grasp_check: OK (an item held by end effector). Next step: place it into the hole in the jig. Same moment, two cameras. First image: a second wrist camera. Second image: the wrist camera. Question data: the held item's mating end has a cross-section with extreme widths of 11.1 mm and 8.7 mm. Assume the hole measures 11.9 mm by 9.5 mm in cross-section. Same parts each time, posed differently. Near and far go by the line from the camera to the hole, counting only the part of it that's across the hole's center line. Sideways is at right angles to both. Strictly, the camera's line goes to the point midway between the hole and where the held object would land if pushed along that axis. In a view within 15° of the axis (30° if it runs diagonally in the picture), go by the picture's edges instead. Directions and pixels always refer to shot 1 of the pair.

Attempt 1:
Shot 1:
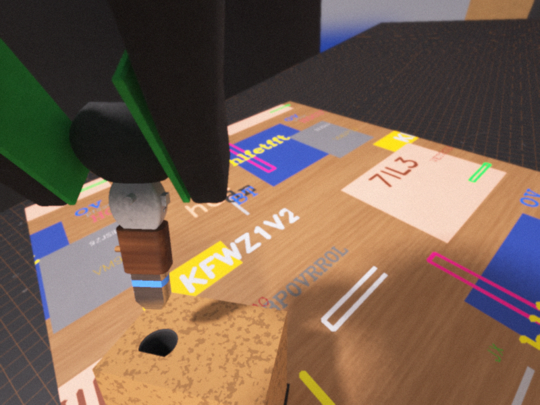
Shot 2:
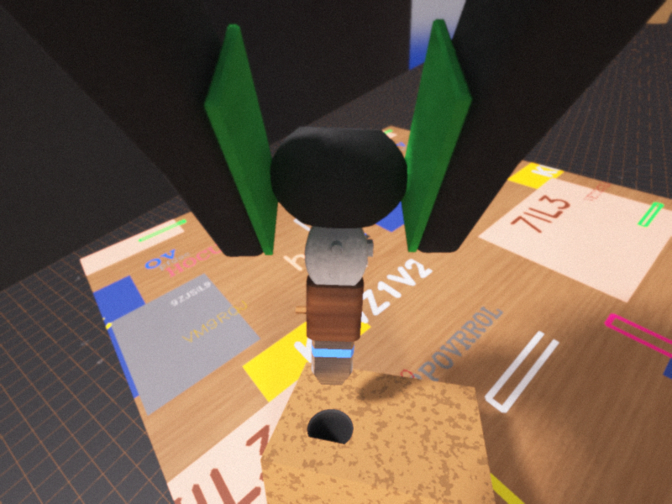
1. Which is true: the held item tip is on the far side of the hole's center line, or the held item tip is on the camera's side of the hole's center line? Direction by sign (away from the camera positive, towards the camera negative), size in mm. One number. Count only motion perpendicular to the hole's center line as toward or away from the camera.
1.6
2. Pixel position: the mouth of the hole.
[158, 343]
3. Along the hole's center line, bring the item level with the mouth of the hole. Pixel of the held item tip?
[163, 338]

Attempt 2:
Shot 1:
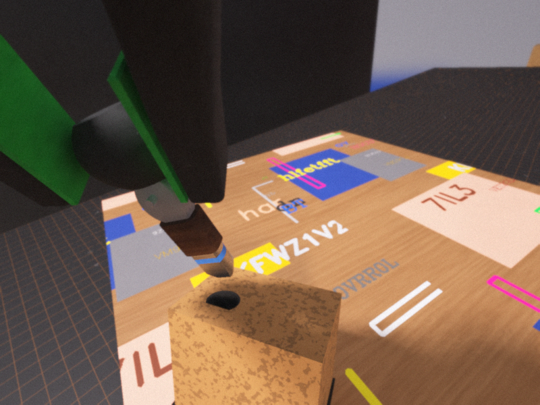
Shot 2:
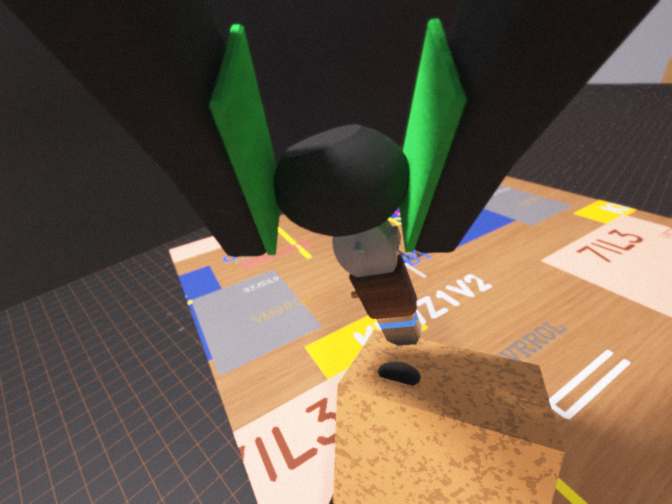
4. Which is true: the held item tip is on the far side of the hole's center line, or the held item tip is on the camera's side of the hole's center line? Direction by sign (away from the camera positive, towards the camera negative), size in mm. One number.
-1.2
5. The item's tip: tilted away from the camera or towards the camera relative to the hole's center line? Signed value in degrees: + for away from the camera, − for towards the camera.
18
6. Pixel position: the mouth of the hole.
[223, 300]
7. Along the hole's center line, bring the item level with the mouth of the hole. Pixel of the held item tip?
[226, 301]

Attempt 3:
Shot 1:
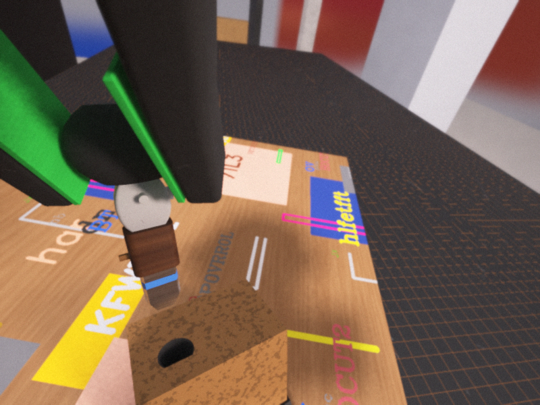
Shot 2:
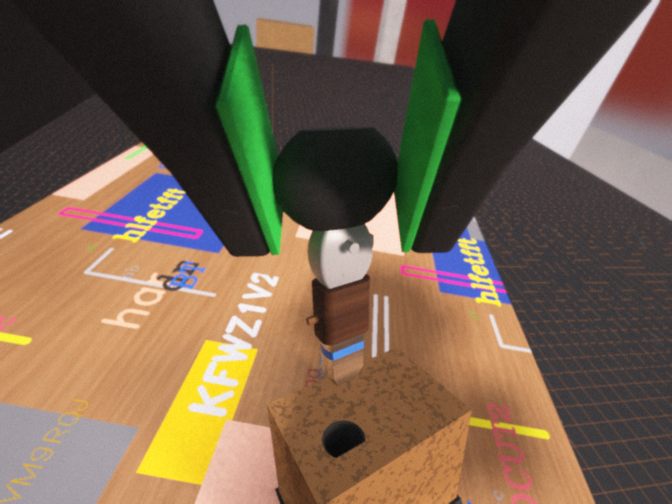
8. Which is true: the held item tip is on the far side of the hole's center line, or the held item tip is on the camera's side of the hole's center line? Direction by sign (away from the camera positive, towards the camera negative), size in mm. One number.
-0.3
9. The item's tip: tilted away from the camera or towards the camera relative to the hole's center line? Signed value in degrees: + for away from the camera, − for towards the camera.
0
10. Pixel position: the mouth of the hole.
[176, 352]
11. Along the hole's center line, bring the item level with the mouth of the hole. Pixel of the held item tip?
[176, 353]
